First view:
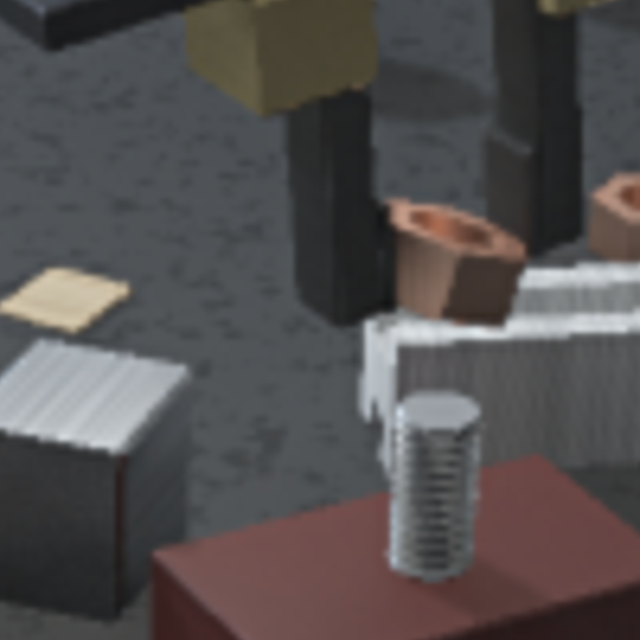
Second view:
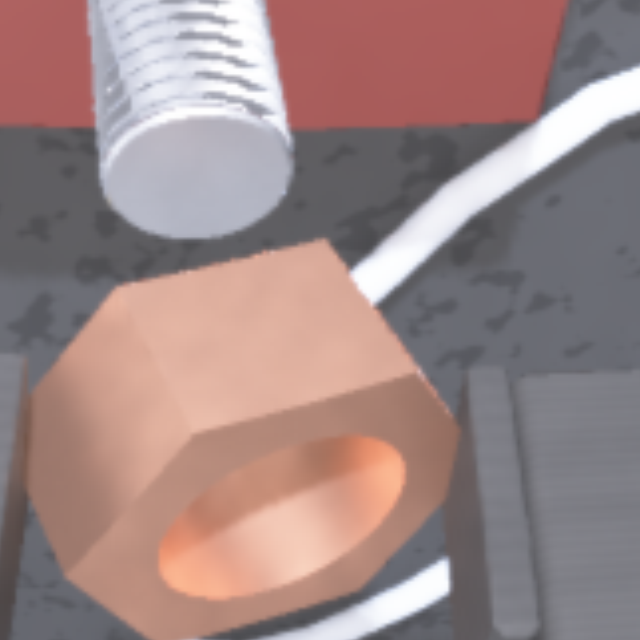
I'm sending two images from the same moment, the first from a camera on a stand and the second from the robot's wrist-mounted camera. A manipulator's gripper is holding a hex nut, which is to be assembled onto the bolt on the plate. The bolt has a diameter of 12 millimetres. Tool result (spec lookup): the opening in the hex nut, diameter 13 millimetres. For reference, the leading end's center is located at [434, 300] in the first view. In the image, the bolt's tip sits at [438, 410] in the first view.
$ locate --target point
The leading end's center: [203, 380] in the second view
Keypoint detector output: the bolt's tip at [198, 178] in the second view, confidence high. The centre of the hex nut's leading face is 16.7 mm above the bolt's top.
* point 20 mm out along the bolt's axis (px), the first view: [446, 278]
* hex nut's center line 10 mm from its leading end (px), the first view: [455, 231]
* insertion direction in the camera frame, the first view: [-0.08, 0.92, 0.38]
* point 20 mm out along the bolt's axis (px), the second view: [232, 434]
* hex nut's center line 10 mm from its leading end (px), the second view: [282, 517]
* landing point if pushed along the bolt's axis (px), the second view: [178, 171]
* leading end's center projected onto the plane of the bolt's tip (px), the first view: [428, 410]
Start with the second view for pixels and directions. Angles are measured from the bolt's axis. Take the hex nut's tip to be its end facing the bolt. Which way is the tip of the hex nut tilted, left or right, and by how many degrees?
Left, 17 degrees
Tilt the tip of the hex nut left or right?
Right
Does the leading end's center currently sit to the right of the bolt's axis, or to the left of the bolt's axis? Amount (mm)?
left, 1 mm
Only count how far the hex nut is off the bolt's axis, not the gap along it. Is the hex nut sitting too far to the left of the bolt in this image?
Yes
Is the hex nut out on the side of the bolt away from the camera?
No
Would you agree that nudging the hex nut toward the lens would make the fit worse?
Yes
